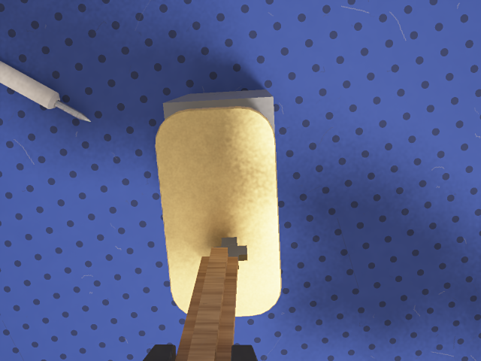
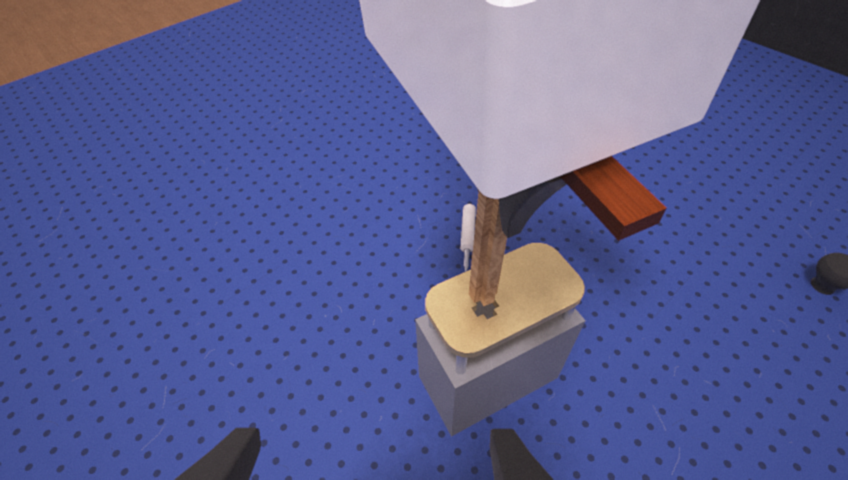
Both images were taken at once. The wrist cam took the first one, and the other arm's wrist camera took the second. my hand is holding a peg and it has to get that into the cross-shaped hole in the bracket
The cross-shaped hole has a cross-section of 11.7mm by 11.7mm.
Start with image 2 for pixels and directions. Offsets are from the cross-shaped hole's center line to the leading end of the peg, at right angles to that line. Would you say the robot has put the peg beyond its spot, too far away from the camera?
Yes
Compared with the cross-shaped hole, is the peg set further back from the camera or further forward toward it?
Further back
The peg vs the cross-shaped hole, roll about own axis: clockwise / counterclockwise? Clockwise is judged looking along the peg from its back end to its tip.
clockwise
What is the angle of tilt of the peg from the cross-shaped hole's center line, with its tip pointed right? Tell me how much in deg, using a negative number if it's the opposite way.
0.0
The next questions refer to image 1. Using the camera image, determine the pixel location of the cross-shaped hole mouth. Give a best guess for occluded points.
(229,253)
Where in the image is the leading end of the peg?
(219,264)
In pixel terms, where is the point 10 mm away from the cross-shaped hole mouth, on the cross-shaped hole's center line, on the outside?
(228,267)
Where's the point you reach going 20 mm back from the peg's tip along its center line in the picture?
(215,296)
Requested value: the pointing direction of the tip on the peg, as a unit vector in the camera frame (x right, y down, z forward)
[0.00, -0.23, 0.97]
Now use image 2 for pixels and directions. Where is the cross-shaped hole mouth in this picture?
(485,306)
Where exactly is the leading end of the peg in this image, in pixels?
(482,293)
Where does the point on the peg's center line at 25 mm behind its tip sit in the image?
(487,259)
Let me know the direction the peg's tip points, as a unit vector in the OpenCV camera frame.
[0.02, 0.63, 0.77]
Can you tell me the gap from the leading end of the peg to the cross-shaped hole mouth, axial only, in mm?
7.0
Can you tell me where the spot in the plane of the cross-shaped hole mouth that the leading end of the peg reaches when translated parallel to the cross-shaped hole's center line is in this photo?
(481,302)
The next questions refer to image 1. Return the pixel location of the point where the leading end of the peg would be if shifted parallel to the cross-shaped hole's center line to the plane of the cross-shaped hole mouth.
(221,255)
